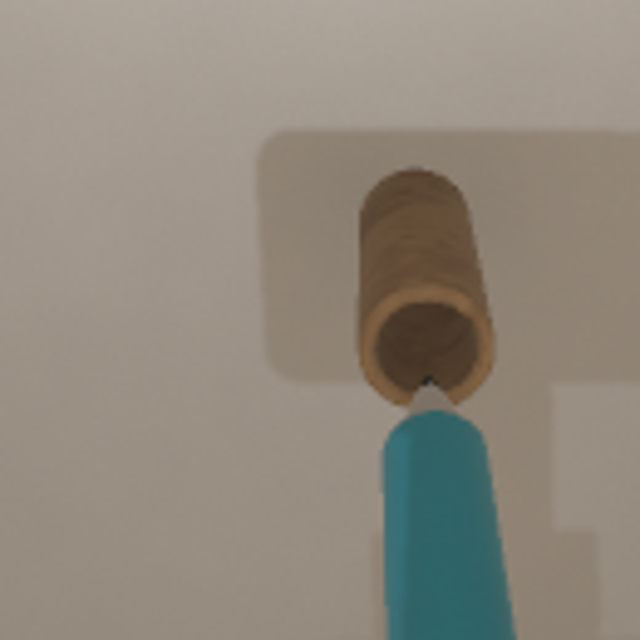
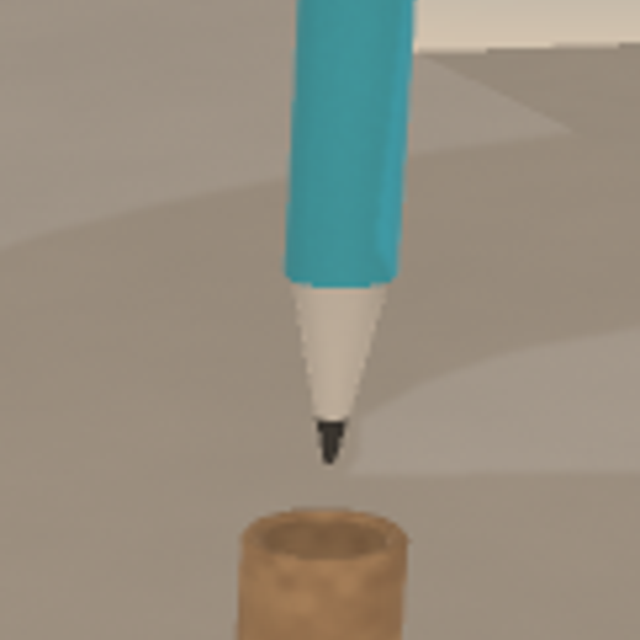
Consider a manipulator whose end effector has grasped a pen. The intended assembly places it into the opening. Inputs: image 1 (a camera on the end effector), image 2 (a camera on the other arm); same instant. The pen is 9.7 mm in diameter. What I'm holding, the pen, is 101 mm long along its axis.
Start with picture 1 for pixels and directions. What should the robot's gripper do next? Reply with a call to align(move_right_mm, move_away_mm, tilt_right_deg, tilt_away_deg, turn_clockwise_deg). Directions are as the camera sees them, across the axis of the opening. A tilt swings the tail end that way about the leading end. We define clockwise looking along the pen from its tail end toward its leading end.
align(0.2, -0.2, 0, 0, 0)
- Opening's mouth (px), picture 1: (427, 351)
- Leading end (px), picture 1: (428, 379)
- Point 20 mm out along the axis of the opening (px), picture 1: (435, 438)
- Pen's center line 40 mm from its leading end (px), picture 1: (447, 597)
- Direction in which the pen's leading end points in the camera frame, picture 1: [-0.04, -0.47, 0.88]
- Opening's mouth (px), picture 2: (324, 534)
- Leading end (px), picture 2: (329, 461)
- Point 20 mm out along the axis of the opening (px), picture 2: (336, 313)
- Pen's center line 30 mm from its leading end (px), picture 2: (349, 119)
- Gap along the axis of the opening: 6.6 mm
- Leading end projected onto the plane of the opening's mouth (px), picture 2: (325, 533)
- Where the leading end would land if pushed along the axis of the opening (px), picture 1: (425, 353)
